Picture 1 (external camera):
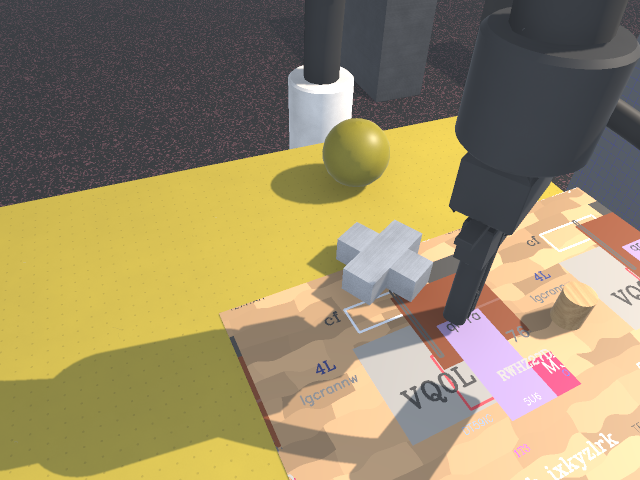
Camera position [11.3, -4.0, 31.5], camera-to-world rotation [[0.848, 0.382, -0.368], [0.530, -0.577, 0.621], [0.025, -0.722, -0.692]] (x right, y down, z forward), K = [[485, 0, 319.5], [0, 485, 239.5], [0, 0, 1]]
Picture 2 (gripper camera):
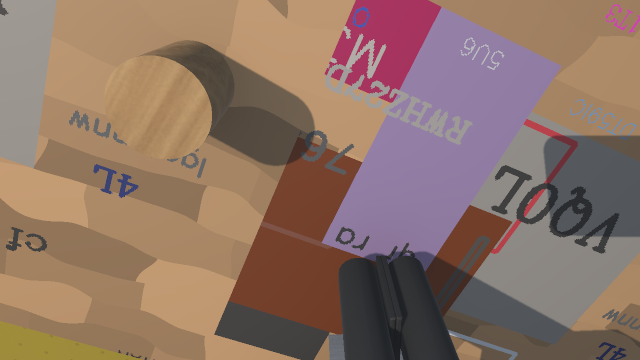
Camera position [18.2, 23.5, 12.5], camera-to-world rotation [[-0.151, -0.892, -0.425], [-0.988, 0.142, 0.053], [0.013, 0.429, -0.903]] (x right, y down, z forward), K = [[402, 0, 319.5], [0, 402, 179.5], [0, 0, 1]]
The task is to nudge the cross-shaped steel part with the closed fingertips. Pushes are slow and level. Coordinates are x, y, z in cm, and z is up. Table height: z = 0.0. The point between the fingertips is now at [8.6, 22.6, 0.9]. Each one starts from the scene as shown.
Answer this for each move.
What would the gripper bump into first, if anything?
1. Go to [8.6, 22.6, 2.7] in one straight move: Nothing
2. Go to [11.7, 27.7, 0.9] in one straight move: Nothing
